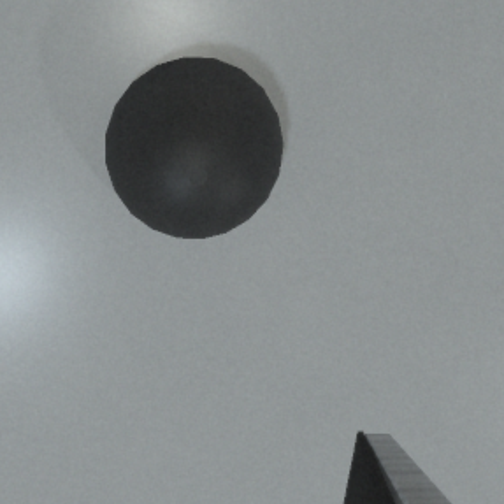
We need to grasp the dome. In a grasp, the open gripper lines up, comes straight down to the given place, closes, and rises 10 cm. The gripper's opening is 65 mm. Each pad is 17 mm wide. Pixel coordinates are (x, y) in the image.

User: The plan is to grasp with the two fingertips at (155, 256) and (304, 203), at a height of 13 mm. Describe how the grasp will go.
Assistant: It slips out as the fingers close.
